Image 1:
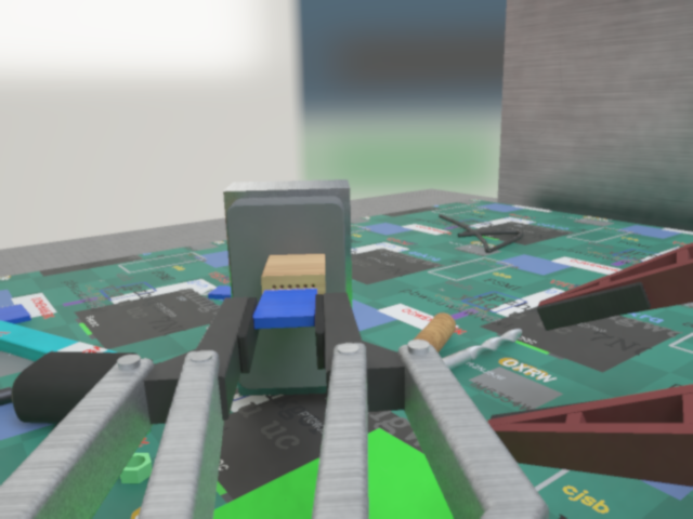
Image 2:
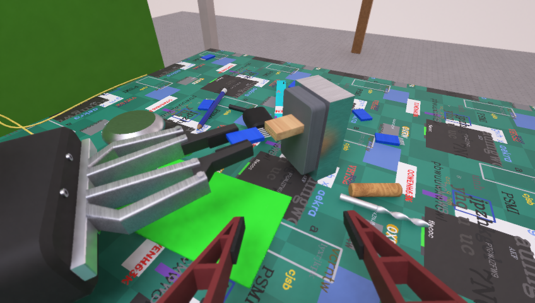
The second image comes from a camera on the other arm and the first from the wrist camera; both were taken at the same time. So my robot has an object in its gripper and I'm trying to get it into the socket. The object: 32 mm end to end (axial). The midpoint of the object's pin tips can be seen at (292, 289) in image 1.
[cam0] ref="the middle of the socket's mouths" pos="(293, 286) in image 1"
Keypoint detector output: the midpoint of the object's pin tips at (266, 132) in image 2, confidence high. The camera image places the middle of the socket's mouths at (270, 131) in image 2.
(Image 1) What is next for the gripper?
Tilt the object's tail end 2.4° farther from the camera, pivoting on its tip. Then guide it straight in.
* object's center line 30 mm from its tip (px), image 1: (284, 319)
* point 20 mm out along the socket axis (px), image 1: (290, 307)
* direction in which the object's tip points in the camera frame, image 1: [-0.02, -0.22, 0.98]
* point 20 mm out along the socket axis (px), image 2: (248, 137)
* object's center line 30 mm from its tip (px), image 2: (232, 140)
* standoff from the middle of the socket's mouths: 3 mm
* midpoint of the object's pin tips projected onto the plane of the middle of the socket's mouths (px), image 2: (270, 131)
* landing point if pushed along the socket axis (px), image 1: (293, 286)
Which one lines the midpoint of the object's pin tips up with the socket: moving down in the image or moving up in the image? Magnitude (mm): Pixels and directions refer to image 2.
0 mm
